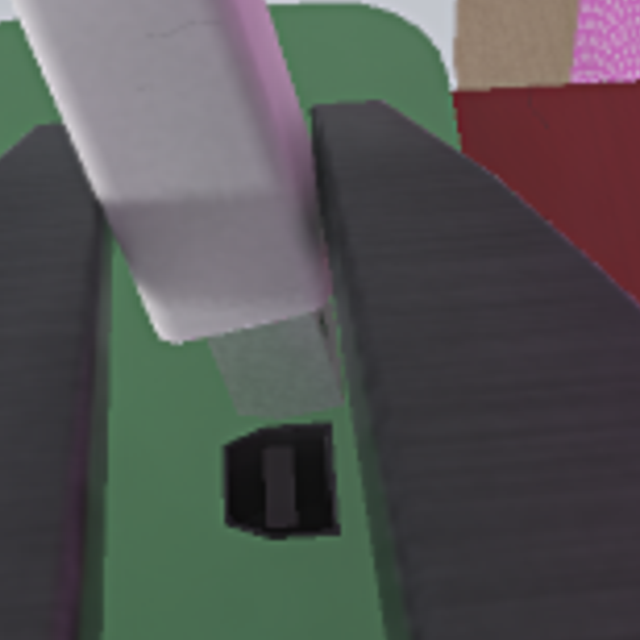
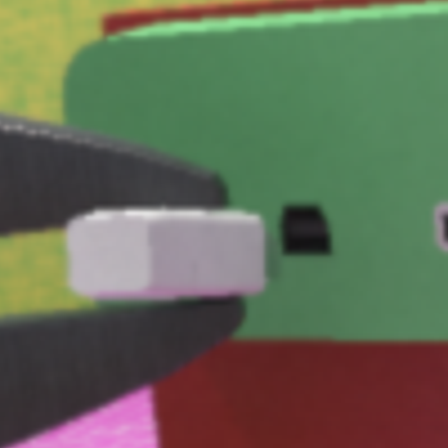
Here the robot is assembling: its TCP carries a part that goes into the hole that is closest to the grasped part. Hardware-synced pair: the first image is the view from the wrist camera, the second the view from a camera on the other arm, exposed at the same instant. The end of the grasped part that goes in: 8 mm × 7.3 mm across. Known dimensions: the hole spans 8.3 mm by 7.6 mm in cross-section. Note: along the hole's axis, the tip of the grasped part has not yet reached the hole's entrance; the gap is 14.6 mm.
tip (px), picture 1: (288, 372)
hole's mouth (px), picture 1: (279, 480)
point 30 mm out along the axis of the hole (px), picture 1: (268, 238)
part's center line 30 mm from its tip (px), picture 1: (163, 41)
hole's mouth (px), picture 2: (304, 229)
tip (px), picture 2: (256, 256)
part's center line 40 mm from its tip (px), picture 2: (135, 254)
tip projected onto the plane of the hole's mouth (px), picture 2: (305, 235)
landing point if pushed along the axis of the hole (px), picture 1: (292, 479)

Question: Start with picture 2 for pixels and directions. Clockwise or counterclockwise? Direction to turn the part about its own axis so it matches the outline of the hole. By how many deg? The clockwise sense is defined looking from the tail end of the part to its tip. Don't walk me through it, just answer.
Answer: clockwise, 1.6 deg

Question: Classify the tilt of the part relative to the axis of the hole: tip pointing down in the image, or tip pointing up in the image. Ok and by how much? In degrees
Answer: down, 9.2 deg

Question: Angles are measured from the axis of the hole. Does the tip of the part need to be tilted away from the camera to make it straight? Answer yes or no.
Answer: no

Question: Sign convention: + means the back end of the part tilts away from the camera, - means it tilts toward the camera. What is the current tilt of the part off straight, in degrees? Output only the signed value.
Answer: -12.3
